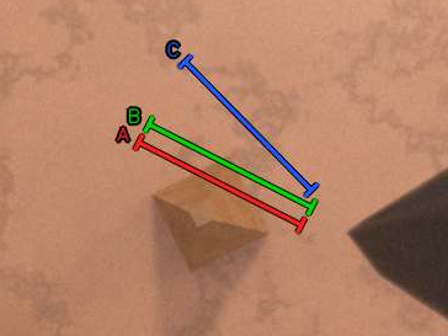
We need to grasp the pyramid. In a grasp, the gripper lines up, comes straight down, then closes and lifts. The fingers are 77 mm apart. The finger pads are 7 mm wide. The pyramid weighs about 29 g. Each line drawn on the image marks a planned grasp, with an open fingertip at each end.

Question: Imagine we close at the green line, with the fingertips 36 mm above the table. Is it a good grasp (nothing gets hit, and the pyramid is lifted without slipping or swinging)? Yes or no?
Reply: No
